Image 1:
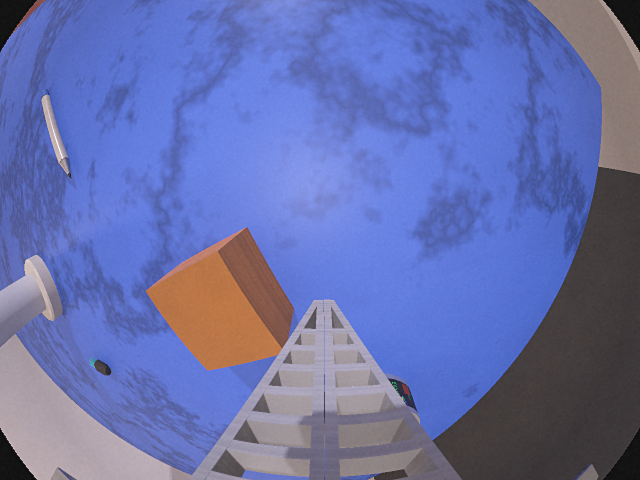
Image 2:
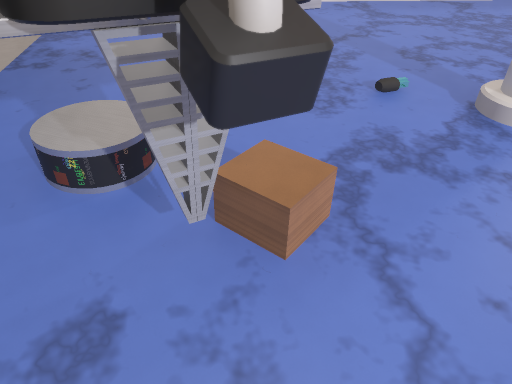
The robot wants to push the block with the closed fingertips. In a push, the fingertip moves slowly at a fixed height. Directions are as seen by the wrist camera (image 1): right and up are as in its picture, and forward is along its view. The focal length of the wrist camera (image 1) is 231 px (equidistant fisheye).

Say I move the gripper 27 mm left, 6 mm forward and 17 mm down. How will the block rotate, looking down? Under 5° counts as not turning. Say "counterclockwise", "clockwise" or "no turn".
clockwise
